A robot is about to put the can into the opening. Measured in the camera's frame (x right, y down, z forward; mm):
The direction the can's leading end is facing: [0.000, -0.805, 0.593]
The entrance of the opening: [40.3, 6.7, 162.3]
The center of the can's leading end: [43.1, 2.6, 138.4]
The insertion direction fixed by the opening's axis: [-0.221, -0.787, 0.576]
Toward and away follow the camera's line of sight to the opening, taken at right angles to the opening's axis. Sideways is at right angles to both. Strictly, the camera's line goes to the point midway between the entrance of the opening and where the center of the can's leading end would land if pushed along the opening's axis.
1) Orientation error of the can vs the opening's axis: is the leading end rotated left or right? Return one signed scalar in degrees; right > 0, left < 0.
11

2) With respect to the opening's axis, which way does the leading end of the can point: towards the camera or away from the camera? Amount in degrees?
Away, 6°

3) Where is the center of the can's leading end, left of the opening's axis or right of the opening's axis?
Right

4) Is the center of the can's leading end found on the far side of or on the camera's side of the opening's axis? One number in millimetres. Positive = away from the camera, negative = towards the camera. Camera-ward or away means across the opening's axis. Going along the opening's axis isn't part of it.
-19
